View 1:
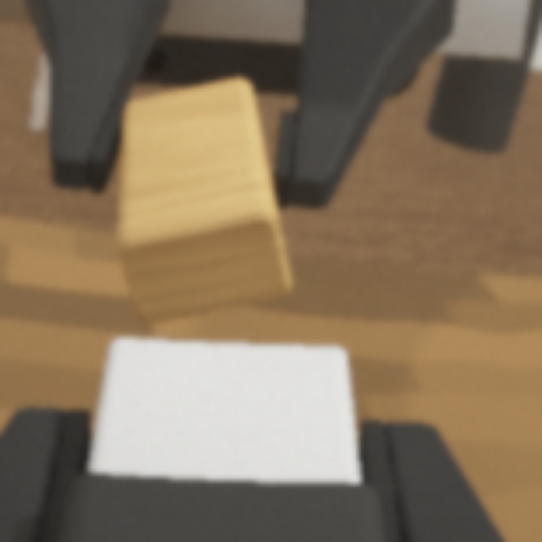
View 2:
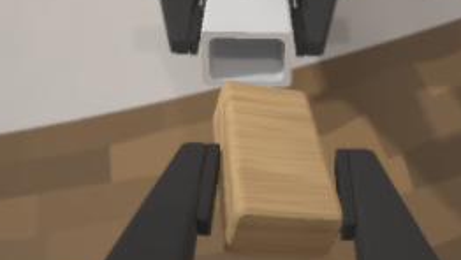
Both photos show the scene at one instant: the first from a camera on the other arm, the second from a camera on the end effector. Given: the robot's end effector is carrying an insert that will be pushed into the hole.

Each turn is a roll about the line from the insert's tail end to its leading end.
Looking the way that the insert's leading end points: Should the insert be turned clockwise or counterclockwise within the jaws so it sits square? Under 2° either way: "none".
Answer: Counterclockwise

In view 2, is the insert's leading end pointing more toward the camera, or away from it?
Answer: Away

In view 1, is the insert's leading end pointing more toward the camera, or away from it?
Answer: Toward
